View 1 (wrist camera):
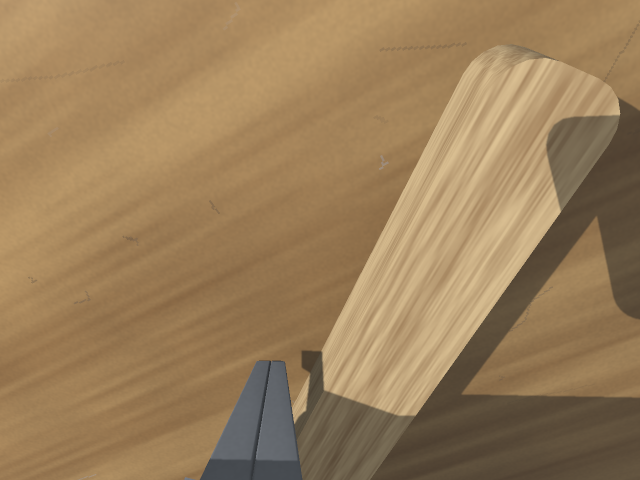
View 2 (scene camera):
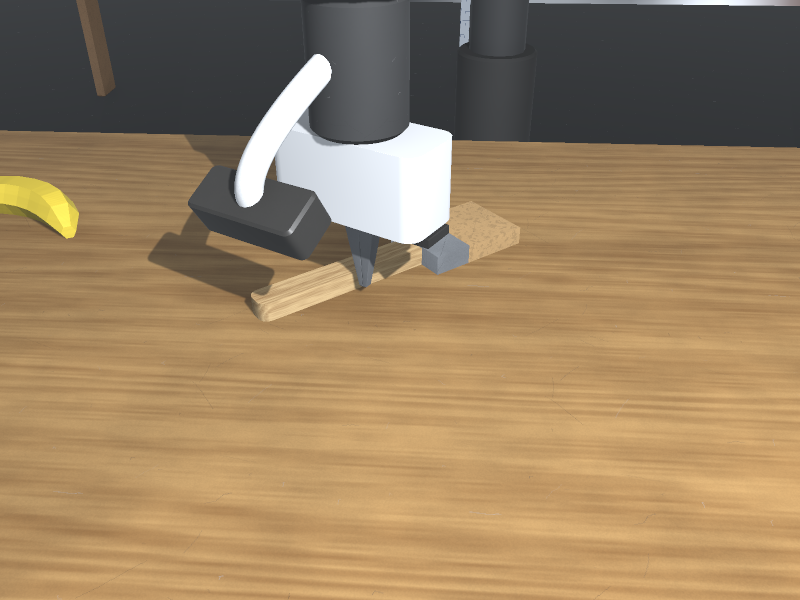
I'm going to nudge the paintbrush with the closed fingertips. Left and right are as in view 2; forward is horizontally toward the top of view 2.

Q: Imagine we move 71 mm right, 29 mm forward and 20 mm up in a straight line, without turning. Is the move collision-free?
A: Yes
